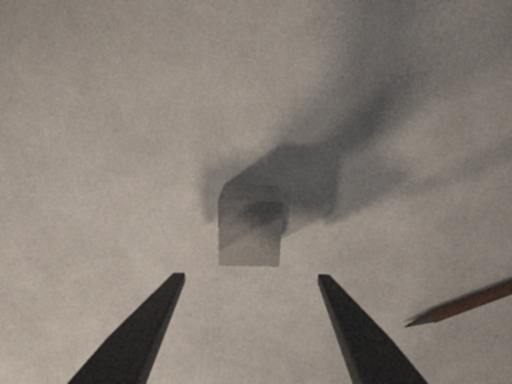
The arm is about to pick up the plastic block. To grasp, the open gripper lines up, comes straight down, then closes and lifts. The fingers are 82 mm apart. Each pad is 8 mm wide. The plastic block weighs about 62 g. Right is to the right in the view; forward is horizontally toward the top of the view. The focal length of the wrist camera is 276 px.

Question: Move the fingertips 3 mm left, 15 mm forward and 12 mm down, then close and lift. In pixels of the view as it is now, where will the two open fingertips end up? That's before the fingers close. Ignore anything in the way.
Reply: (182, 245) and (309, 247)

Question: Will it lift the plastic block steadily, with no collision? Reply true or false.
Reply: false

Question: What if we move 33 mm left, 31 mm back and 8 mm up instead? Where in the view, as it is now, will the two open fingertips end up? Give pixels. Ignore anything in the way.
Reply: (133, 326) and (264, 327)

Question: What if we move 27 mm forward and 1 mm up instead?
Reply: (181, 238) and (320, 239)

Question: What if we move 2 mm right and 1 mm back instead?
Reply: (188, 277) and (320, 279)

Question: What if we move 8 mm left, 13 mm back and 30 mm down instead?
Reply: (185, 268) and (297, 269)

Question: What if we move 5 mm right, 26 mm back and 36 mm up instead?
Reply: (181, 359) and (338, 361)
